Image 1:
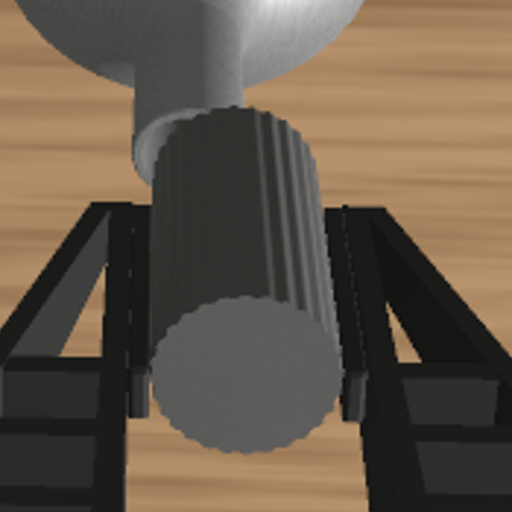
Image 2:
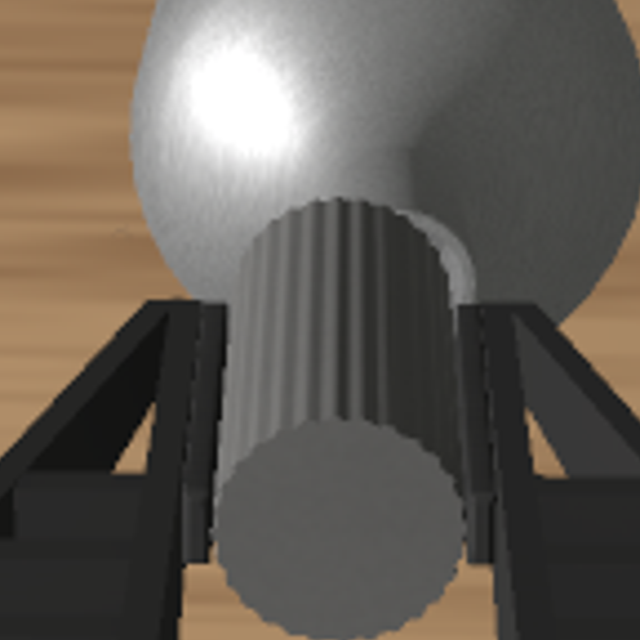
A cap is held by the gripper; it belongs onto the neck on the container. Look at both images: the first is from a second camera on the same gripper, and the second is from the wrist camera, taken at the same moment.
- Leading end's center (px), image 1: [234, 178]
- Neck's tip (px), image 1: [188, 155]
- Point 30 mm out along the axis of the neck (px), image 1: [187, 382]
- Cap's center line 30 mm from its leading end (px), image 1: [245, 368]
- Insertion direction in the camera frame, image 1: [0.02, -0.60, 0.80]
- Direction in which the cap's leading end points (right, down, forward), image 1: [0.02, -0.47, 0.88]
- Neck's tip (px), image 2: [402, 285]
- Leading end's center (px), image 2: [341, 297]
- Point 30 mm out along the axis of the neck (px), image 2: [413, 434]
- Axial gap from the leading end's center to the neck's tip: 3 mm
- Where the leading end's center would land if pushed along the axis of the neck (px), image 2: [341, 283]
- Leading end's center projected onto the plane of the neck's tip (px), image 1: [234, 157]
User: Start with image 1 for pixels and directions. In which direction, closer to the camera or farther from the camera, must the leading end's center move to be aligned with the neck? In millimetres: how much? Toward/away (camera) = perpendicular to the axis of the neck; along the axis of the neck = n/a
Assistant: 0 mm
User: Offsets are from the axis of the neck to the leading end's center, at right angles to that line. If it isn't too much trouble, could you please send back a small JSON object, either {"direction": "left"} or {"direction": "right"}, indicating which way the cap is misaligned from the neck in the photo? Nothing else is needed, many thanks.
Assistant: {"direction": "right"}
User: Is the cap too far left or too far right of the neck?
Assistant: right
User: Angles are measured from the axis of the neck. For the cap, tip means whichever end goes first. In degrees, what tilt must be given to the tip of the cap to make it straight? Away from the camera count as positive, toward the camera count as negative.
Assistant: -9°
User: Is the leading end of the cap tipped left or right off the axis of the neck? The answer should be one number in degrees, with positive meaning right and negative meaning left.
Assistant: -1
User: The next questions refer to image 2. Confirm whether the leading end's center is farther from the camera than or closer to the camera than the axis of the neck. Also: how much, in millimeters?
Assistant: 0 mm
